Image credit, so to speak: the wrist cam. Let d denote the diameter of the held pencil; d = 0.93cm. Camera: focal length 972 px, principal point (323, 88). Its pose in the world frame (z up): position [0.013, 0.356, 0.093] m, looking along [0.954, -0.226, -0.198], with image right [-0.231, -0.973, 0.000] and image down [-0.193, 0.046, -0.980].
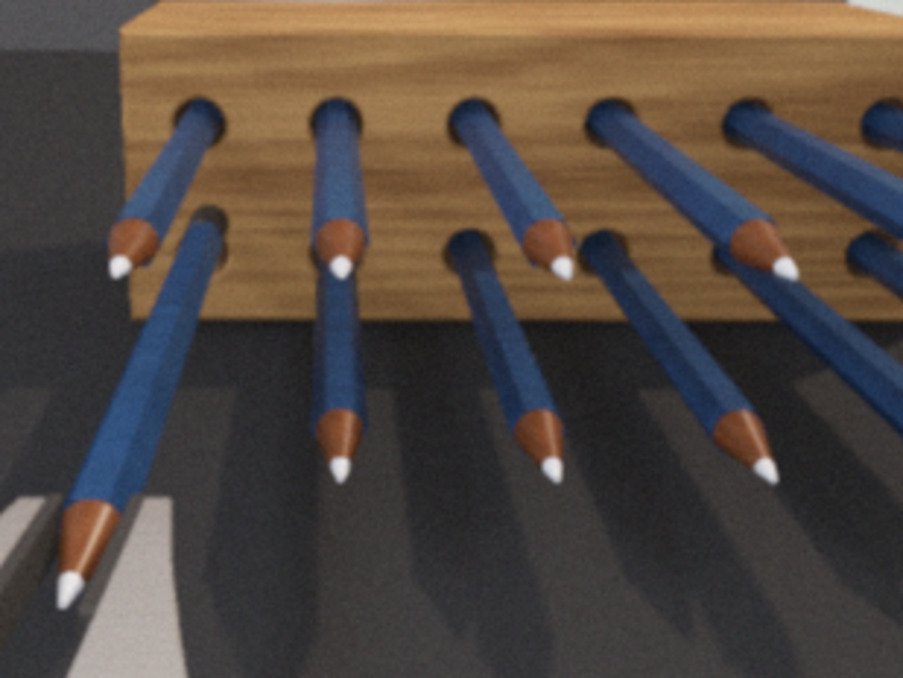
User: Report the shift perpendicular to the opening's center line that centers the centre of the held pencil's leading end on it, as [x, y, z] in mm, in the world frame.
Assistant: [0.6, 2.4, -9.5]
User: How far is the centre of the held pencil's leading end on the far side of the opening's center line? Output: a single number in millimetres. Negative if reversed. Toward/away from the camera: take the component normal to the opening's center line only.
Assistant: -9.8
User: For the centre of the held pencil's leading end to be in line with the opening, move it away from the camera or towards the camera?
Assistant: Away
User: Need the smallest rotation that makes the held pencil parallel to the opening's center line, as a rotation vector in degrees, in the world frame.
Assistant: [0, 0, 0]
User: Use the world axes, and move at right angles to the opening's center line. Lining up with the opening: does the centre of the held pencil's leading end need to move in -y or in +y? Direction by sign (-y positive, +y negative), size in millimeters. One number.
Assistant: -2.4
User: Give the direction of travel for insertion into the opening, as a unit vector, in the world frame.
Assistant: [0.97, -0.24, 0.00]
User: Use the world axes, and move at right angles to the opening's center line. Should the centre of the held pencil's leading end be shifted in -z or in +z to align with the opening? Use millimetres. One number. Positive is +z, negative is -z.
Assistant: -9.5
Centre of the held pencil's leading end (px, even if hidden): (210, 221)
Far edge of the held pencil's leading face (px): (205, 235)
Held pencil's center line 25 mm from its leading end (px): (195, 260)
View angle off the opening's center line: 22.4°
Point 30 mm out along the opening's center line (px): (184, 307)
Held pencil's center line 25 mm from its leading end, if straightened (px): (196, 260)
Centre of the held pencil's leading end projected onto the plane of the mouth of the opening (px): (211, 217)
